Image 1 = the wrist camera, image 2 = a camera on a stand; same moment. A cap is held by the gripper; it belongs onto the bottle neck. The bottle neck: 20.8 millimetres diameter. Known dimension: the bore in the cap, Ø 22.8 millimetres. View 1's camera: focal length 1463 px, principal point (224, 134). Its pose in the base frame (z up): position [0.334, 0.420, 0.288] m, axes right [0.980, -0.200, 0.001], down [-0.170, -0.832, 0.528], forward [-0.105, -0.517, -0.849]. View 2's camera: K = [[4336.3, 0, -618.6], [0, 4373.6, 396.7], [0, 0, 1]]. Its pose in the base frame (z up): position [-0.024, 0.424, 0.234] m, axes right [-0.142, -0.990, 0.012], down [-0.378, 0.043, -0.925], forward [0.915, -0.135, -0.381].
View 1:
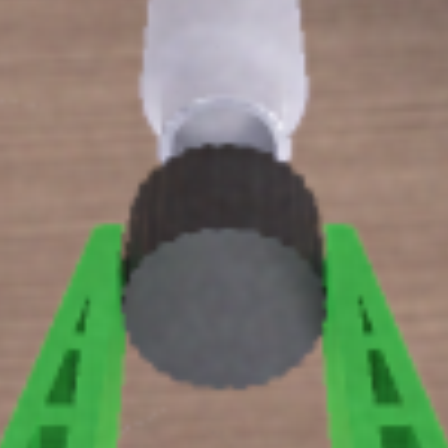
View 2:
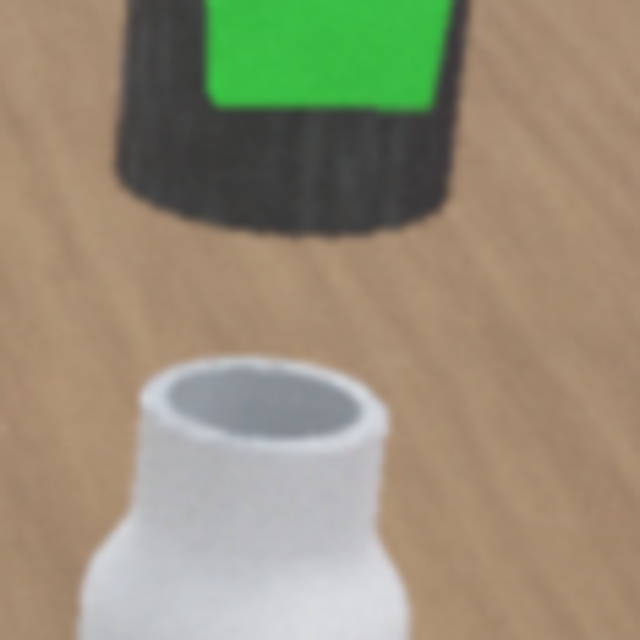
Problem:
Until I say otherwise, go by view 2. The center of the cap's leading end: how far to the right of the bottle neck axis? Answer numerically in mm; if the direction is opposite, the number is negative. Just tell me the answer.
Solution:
-0.4
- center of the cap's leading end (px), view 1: (224, 223)
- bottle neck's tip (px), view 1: (224, 152)
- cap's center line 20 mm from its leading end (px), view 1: (224, 308)
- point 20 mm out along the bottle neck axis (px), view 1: (224, 225)
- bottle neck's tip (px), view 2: (264, 402)
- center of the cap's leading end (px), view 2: (280, 181)
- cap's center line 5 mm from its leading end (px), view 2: (285, 124)
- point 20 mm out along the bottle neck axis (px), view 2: (285, 182)
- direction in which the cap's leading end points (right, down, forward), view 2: [-0.01, 0.92, 0.38]
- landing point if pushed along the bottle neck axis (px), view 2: (259, 401)
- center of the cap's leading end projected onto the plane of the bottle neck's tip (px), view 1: (224, 150)
